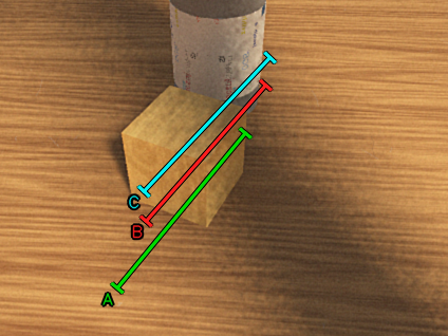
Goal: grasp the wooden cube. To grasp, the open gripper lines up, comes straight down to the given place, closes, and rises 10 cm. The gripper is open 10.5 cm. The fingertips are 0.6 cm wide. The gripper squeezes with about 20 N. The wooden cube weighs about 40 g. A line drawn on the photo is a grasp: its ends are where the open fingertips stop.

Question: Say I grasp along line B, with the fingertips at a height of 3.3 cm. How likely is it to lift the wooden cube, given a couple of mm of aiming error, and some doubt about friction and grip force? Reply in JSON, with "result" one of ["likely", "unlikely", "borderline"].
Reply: {"result": "likely"}
